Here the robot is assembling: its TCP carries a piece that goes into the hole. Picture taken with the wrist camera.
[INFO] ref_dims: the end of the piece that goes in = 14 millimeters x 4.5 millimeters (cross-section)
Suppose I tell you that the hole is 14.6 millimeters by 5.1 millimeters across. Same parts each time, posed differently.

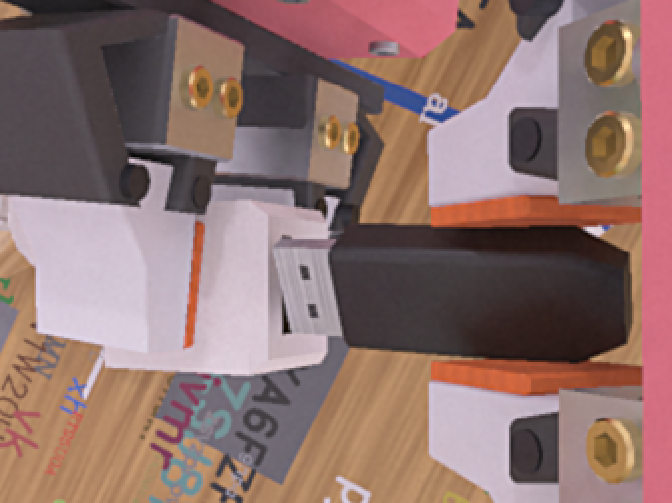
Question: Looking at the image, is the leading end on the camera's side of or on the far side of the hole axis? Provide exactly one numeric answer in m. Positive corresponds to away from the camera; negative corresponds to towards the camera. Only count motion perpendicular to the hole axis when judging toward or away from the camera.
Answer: -0.005
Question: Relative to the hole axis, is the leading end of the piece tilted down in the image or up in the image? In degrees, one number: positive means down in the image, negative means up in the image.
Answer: -2
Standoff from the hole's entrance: 0.002 m

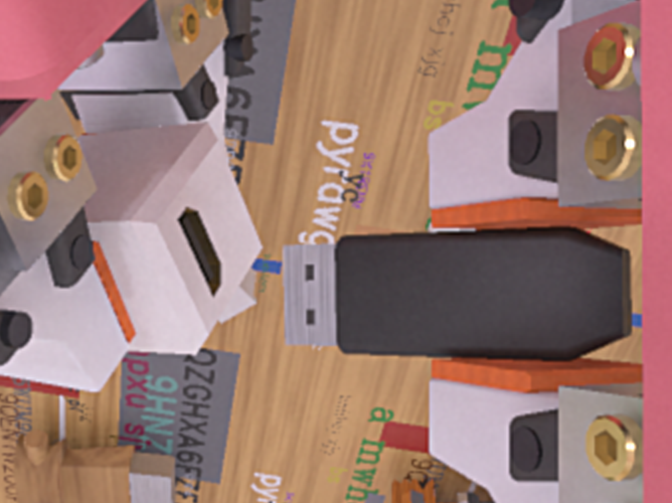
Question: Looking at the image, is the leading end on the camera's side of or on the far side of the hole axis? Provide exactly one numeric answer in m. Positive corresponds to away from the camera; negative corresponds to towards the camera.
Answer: 0.006
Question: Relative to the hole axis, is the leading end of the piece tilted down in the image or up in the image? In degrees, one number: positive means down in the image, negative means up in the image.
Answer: 1
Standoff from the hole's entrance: 0.011 m

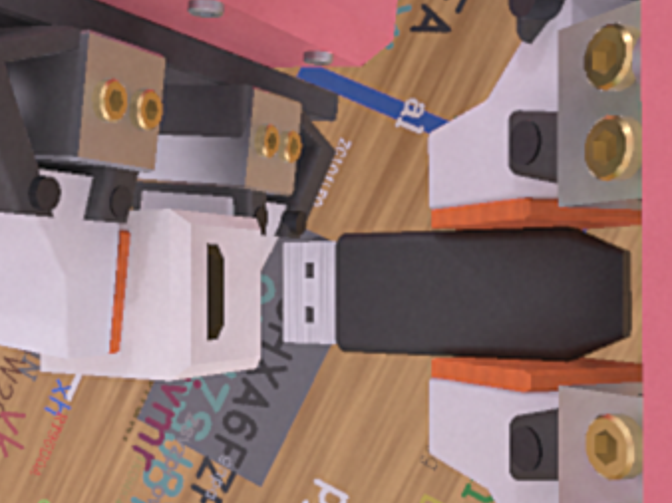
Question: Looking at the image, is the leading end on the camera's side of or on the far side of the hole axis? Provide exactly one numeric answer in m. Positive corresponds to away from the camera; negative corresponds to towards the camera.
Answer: 0.000
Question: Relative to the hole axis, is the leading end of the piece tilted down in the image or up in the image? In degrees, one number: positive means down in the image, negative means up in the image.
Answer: 0
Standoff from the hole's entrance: 0.013 m

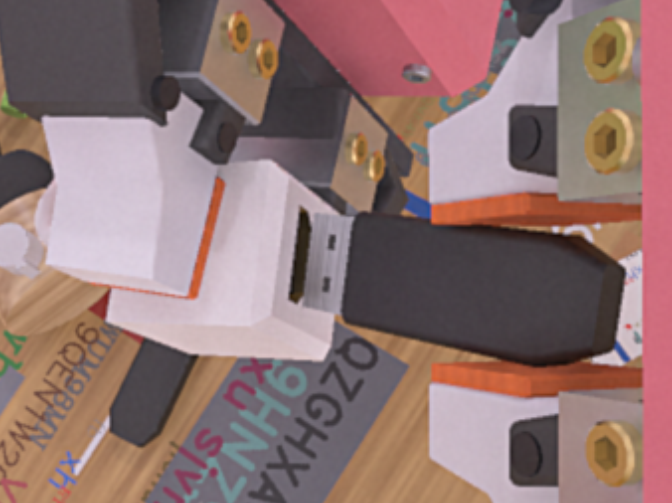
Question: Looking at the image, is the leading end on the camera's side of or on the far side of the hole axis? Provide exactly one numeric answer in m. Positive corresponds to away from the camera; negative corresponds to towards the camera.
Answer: 0.002
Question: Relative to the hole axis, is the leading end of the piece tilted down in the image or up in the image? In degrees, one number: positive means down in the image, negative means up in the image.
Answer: -8
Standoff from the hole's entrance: 0.002 m

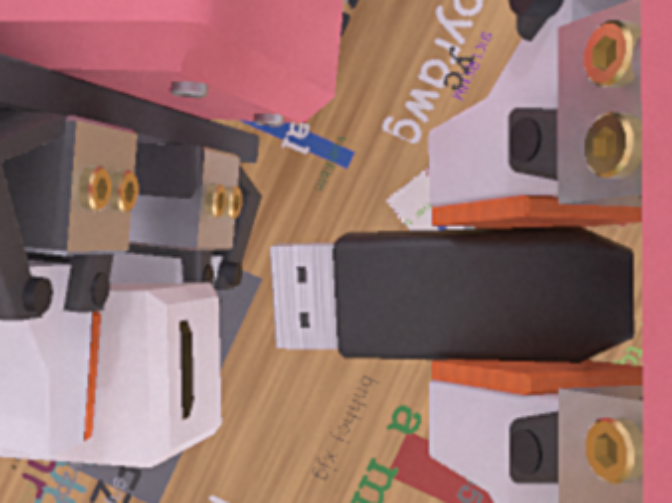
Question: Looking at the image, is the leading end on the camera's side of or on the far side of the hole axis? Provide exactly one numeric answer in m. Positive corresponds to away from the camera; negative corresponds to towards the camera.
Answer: -0.004
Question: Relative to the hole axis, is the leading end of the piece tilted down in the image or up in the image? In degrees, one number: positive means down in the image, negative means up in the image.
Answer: 0
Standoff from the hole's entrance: 0.015 m

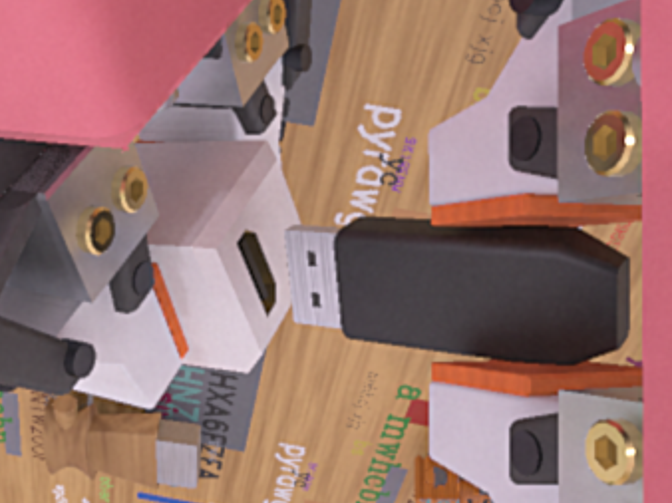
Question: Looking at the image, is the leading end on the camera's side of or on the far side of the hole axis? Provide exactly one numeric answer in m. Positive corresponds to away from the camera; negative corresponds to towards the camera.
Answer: 0.002
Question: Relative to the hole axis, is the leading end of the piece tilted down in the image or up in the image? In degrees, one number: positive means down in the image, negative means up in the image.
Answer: -2
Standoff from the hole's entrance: 0.005 m

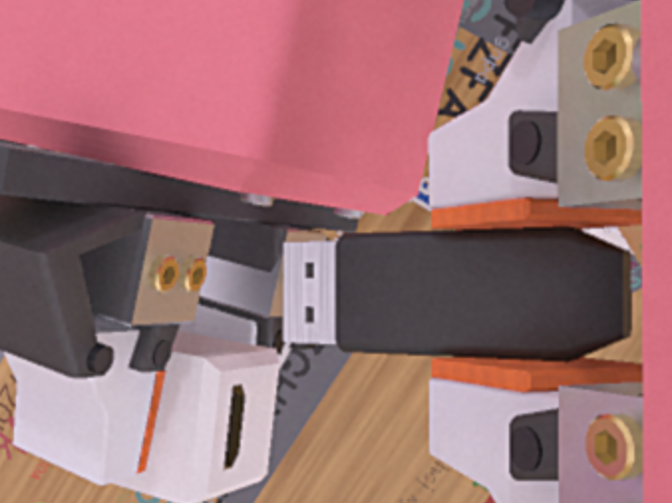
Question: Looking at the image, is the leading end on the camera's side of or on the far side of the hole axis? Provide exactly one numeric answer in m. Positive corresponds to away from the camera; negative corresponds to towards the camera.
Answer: -0.022
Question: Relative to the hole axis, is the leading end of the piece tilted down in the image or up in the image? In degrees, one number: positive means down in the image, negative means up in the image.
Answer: 7
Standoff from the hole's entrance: 0.016 m

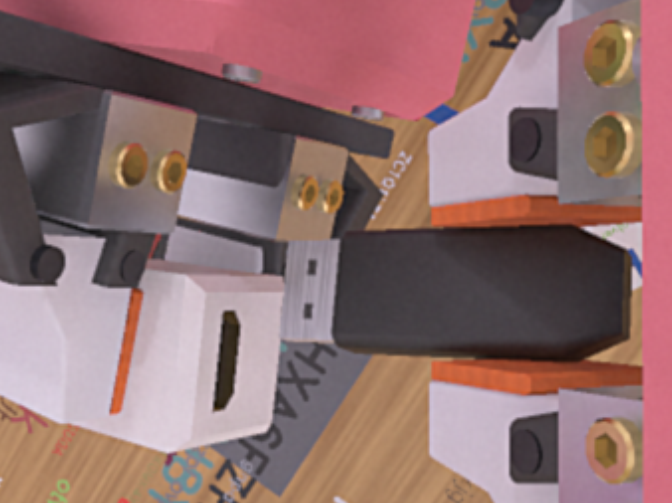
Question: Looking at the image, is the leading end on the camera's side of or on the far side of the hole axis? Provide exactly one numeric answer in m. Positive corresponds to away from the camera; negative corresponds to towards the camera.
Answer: 0.004
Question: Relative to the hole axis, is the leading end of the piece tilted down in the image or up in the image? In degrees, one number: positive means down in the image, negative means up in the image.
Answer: 7
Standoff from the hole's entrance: 0.006 m
